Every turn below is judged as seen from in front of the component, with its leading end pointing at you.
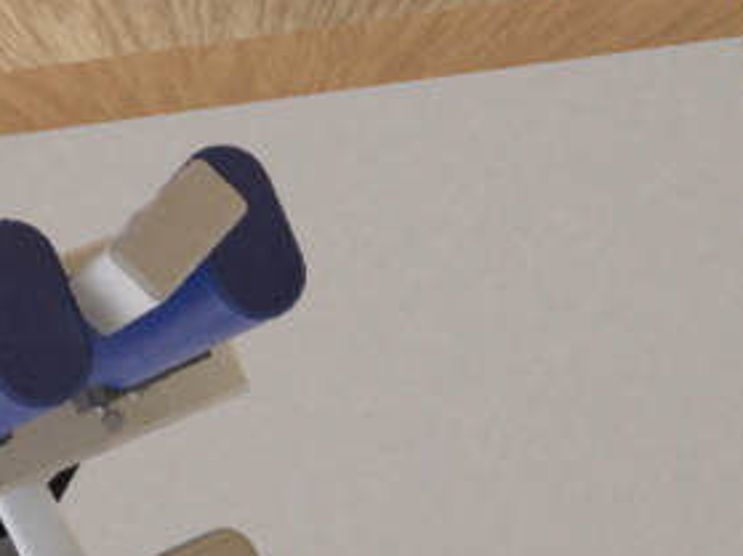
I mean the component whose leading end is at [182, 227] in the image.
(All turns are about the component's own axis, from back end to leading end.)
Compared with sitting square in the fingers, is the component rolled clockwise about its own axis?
No
